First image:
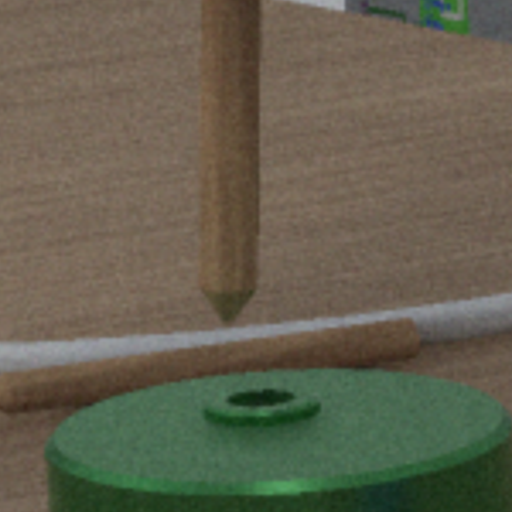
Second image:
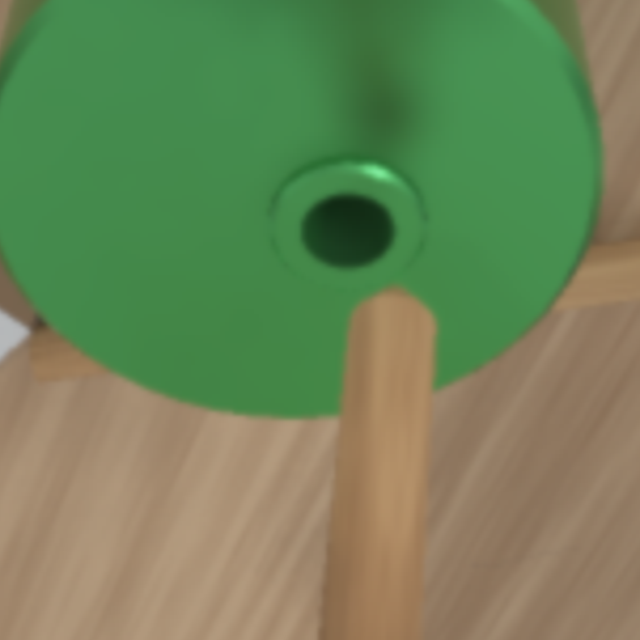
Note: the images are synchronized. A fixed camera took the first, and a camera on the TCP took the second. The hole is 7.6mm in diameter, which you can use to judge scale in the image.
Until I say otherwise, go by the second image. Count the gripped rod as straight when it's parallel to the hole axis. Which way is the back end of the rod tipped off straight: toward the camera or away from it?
The back end is tipped away from the camera.
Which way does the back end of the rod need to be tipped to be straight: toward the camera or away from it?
The back end needs to be tipped toward the camera.
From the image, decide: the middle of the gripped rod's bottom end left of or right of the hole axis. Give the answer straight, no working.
right
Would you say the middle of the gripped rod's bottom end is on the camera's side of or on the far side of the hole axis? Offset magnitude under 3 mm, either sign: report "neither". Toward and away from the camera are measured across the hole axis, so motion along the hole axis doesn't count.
neither
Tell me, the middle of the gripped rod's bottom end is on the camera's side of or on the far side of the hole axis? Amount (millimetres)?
camera's side, 0.4 mm
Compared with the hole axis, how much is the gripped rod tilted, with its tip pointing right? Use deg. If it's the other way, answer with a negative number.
4
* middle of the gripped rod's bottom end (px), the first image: (227, 321)
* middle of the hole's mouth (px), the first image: (260, 398)
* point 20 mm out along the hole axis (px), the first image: (248, 214)
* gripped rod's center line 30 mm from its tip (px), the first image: (230, 45)
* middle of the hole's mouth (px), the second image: (348, 231)
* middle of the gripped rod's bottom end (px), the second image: (395, 292)
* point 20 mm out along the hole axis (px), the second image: (348, 405)
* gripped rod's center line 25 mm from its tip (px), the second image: (376, 548)
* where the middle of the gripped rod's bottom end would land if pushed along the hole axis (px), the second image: (392, 226)
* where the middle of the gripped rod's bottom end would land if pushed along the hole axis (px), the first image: (233, 395)
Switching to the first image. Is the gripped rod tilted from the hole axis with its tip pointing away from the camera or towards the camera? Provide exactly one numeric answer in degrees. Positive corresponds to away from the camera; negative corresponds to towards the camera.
1
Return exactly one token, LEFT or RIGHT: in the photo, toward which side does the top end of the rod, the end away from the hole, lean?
RIGHT
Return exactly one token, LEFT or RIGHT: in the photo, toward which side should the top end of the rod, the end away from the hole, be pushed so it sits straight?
LEFT
